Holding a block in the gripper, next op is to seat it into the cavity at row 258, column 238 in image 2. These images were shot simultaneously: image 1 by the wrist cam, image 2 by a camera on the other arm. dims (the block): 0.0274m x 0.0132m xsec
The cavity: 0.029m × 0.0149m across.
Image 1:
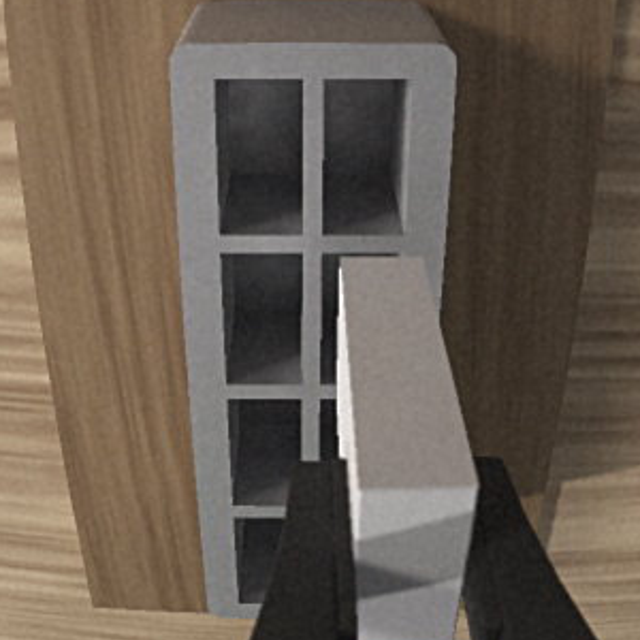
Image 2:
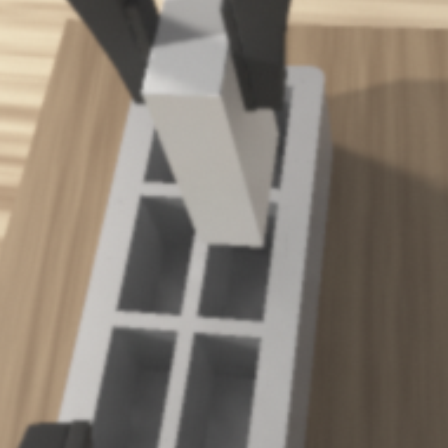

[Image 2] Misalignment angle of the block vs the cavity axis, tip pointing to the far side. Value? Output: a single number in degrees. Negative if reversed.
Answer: -1

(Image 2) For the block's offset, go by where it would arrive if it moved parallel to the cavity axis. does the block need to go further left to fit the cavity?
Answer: yes

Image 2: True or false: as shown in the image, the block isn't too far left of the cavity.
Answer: True

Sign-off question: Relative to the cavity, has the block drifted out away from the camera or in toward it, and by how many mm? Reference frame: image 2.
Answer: Out away from the camera, 7.5 mm

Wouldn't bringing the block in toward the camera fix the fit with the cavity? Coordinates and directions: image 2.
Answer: Yes
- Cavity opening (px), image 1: [360, 321]
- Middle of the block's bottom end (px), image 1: [377, 329]
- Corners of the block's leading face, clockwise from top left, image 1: [339, 256], [422, 256], [412, 395], [336, 396]
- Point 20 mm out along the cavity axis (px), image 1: [367, 383]
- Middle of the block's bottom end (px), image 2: [240, 187]
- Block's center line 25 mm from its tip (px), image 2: [222, 125]
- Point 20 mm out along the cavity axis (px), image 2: [225, 217]
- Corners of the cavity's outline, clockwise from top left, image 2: [215, 198], [278, 202], [263, 322], [196, 317]
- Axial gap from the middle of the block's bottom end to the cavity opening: 17.0 mm
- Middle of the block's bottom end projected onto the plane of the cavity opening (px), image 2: [250, 222]
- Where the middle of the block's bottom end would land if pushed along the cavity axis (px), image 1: [370, 280]
